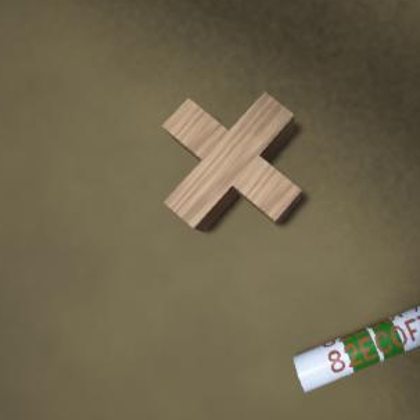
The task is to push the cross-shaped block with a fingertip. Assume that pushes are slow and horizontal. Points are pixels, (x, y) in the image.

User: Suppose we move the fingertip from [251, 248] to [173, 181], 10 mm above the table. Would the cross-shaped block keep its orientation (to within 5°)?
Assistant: No.
